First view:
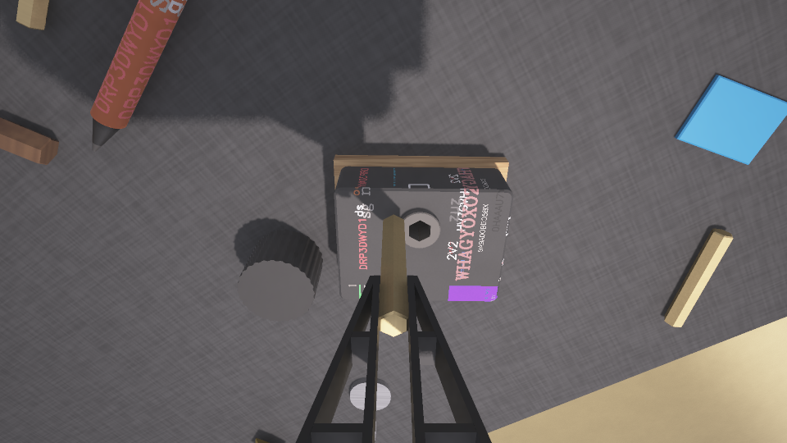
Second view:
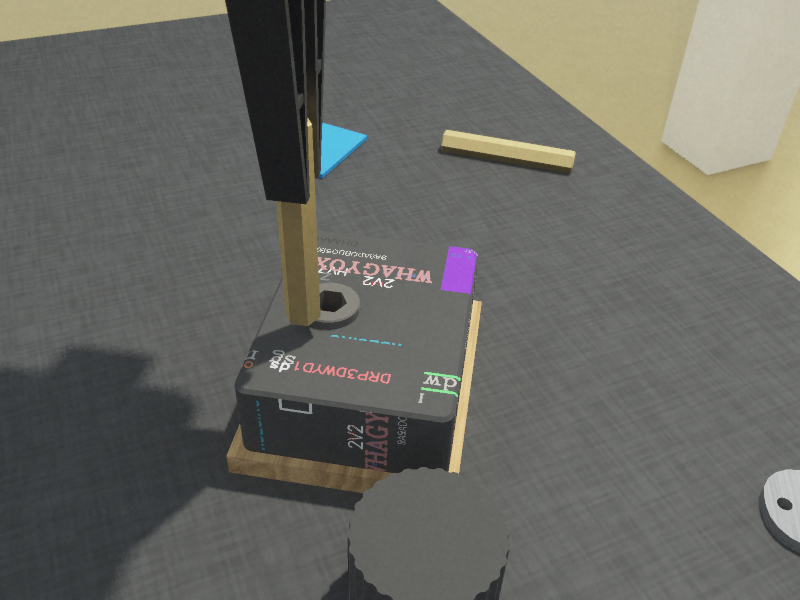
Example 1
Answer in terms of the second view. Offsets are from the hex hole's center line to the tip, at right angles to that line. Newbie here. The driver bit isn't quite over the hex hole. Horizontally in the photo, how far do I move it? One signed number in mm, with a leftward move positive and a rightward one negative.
-7.3 mm

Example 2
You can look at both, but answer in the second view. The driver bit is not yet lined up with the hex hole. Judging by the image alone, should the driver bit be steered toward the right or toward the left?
Toward the right

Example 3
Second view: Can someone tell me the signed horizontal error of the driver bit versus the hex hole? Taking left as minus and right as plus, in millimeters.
-7.3 mm

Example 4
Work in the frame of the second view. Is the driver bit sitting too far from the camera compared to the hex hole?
No
